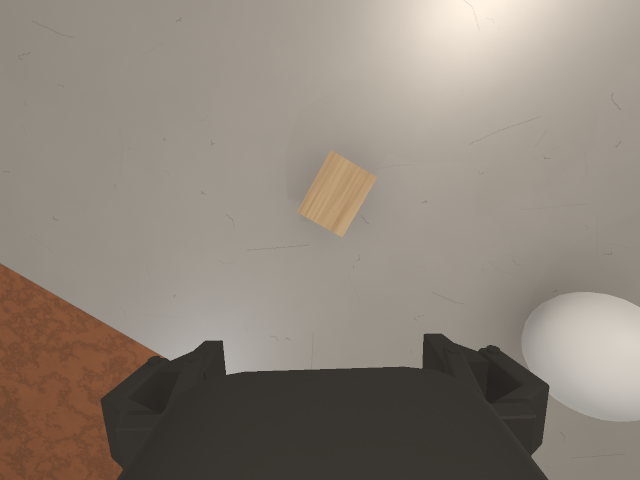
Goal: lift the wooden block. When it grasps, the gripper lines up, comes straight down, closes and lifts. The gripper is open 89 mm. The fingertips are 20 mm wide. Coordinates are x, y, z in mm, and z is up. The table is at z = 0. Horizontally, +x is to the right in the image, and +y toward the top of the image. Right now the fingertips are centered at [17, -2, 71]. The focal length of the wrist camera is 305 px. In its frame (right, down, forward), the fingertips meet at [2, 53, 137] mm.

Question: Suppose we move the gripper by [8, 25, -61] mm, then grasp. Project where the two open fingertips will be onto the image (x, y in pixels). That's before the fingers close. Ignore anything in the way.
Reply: [264, 268] and [405, 263]

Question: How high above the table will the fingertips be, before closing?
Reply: 10 mm

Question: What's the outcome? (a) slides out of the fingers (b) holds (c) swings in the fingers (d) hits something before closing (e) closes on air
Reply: e

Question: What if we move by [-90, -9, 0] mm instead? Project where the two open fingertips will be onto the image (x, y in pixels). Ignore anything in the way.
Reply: [27, 380] and [223, 374]

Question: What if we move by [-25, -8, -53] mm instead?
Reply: [210, 322] and [353, 318]
